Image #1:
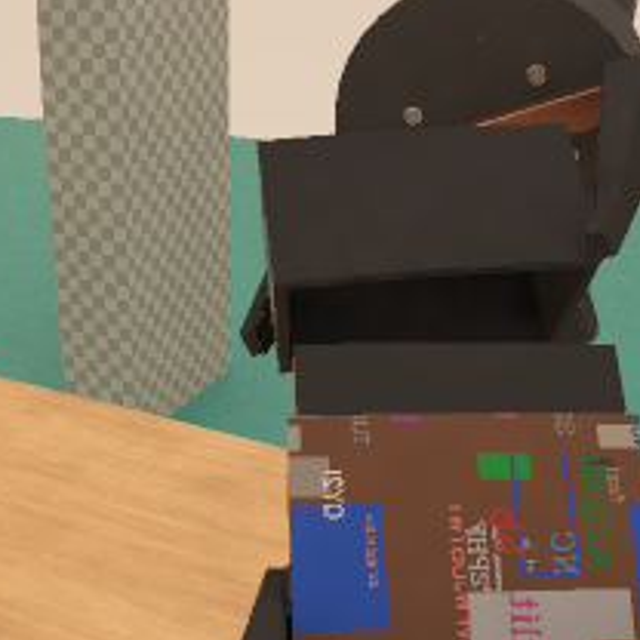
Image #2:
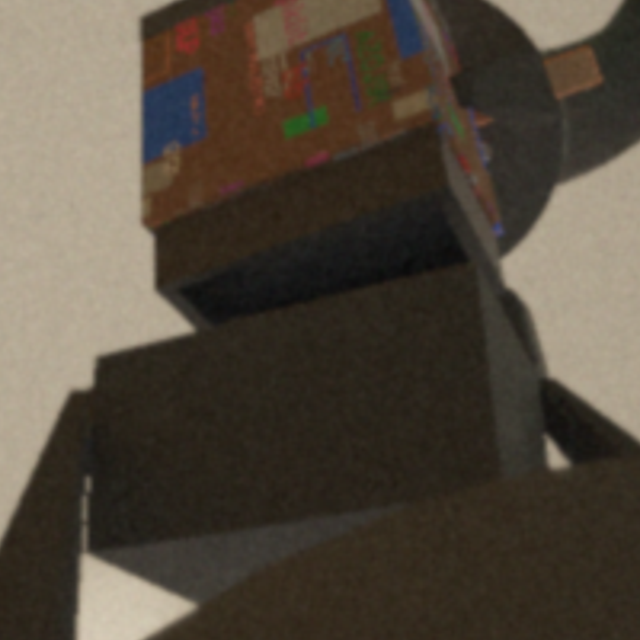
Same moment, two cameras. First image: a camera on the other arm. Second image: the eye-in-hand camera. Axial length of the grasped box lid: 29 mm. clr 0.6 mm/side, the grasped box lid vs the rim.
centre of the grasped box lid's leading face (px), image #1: (430, 319)
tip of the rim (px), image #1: (445, 389)
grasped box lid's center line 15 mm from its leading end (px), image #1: (417, 247)
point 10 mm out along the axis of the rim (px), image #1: (440, 336)
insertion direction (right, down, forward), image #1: [0.02, 0.96, -0.29]
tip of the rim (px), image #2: (335, 290)
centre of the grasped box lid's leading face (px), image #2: (324, 365)
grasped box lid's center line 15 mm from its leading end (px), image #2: (329, 463)
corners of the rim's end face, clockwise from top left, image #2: (153, 289), (450, 183), (508, 292), (241, 376)
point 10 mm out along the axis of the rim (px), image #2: (341, 343)
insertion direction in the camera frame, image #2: [0.02, -0.85, 0.53]
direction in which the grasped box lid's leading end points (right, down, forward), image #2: [0.05, -0.90, 0.43]
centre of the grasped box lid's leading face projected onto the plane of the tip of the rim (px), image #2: (313, 260)
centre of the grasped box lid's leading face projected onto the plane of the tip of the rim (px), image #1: (439, 413)
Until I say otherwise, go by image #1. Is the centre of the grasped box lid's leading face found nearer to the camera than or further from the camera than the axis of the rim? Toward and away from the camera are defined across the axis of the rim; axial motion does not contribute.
further
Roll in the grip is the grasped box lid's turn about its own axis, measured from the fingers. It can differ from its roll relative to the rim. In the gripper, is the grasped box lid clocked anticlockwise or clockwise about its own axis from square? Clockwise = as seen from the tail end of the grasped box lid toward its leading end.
anticlockwise
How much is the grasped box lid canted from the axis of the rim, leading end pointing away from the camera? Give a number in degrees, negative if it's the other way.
5.2
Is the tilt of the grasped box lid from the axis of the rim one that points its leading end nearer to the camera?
no
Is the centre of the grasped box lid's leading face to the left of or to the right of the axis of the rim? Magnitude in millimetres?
1.4 mm left
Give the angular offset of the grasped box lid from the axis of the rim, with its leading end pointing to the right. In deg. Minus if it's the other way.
3.7
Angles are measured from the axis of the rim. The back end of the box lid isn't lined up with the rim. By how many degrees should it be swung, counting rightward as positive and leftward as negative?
+3.7°
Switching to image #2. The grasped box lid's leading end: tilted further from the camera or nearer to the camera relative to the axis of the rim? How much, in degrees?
5.7° nearer
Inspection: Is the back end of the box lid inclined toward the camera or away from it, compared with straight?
The back end is inclined 5.7° away from the camera.
